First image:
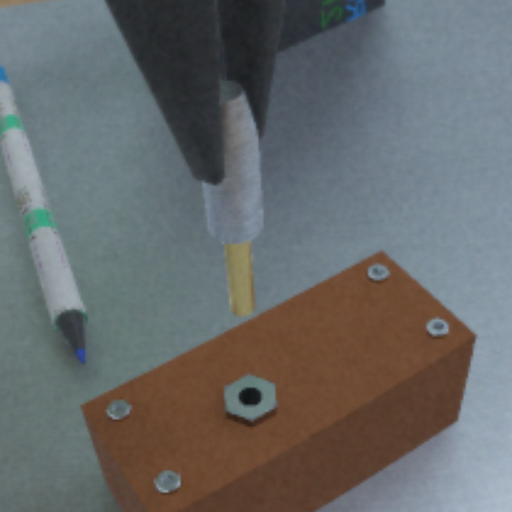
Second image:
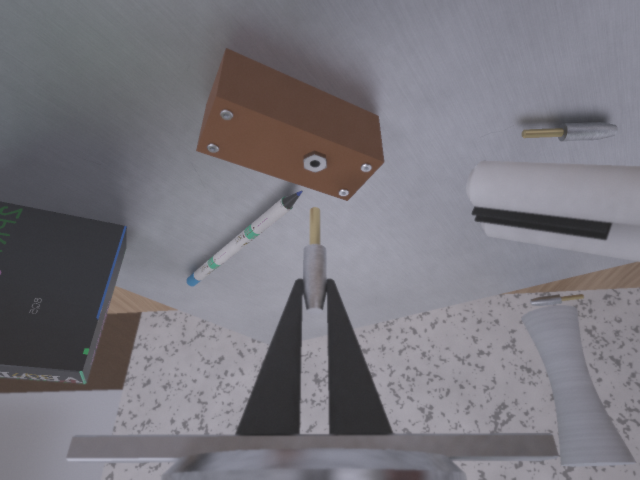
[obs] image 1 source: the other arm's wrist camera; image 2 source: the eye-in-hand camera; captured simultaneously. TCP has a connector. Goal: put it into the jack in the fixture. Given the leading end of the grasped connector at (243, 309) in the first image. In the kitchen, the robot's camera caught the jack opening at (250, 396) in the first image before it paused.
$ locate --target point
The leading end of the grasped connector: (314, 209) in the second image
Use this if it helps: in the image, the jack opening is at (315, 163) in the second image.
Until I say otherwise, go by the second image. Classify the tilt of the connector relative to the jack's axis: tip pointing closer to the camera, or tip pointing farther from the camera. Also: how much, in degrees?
0°
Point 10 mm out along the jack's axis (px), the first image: (247, 361)
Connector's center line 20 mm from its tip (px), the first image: (234, 214)
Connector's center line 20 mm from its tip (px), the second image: (314, 254)
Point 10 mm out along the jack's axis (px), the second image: (315, 182)
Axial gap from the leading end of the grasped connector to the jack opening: 23.0 mm
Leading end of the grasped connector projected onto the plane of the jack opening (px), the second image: (315, 163)
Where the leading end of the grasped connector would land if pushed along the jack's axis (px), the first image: (250, 396)

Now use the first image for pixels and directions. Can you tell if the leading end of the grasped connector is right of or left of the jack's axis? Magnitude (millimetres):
0.0 mm
